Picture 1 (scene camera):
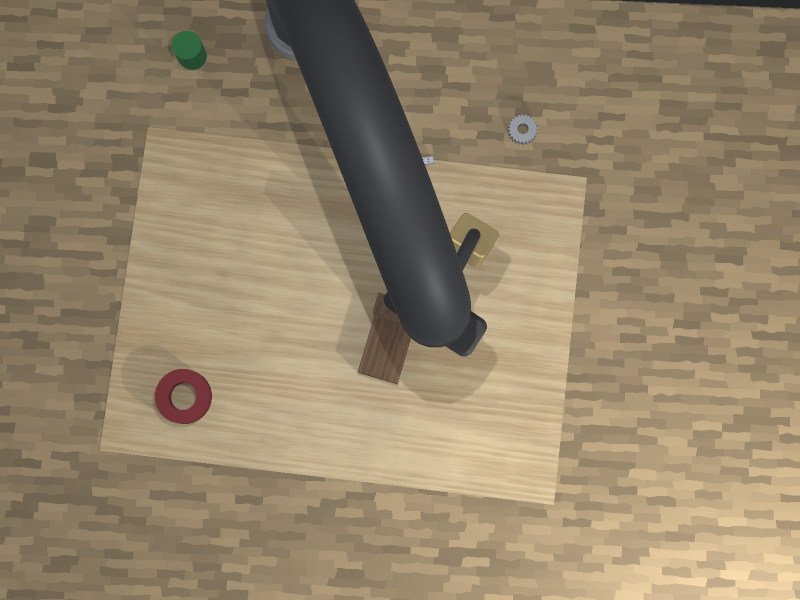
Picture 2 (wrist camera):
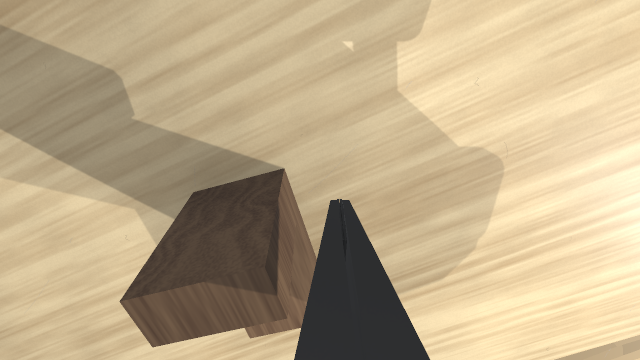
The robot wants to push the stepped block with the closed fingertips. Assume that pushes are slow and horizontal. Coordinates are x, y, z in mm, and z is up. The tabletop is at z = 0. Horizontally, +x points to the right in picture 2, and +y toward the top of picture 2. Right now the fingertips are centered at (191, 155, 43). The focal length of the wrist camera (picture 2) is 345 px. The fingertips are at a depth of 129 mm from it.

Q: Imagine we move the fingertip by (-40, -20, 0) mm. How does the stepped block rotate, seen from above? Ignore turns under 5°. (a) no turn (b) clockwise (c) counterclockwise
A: c

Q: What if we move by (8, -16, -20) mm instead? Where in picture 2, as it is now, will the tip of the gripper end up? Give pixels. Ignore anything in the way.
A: (353, 223)
